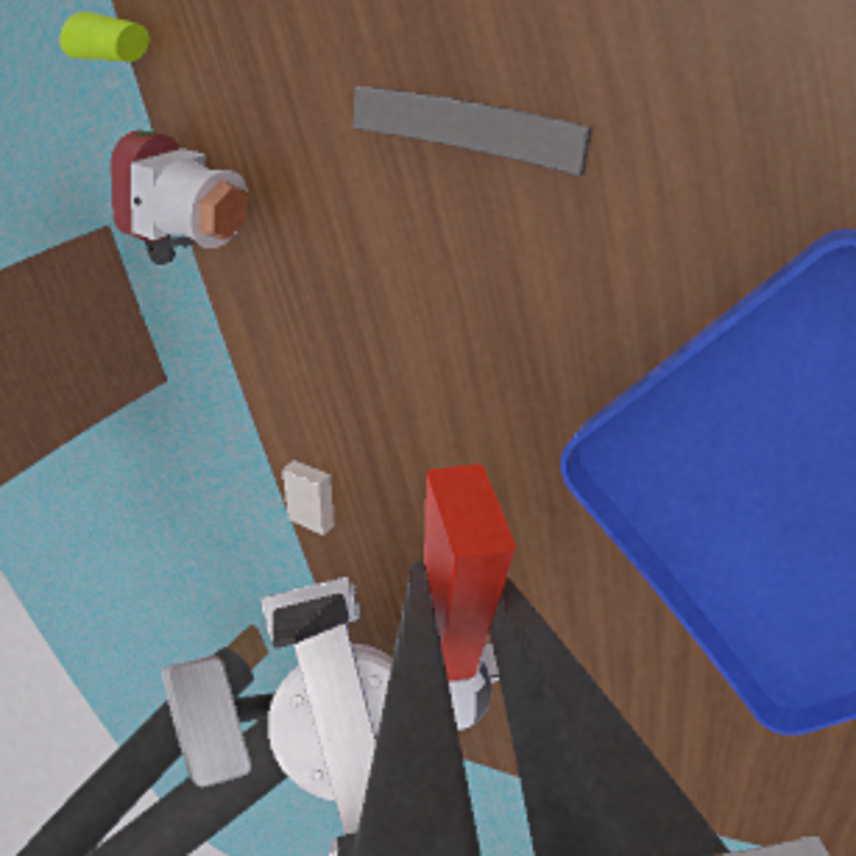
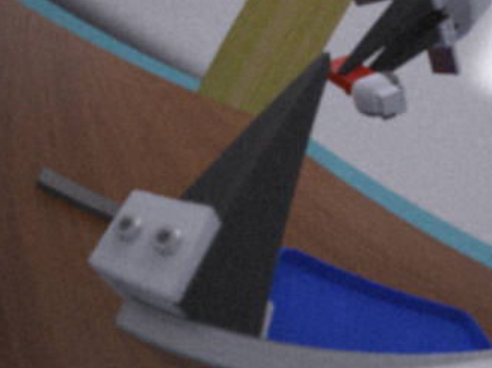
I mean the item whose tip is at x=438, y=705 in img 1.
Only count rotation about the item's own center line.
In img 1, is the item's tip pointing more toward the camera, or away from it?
away

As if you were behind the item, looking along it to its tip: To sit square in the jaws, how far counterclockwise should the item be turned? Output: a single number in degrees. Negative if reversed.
-10
